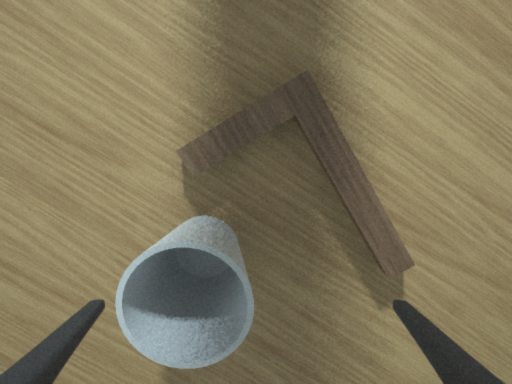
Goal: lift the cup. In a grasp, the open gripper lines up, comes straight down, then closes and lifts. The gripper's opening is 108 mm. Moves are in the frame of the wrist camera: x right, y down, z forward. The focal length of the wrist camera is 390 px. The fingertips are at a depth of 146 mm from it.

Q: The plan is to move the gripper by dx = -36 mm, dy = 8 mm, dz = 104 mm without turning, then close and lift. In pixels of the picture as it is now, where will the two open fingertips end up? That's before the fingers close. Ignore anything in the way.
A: (111, 270) and (279, 270)

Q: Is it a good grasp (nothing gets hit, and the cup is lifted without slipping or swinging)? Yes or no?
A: Yes
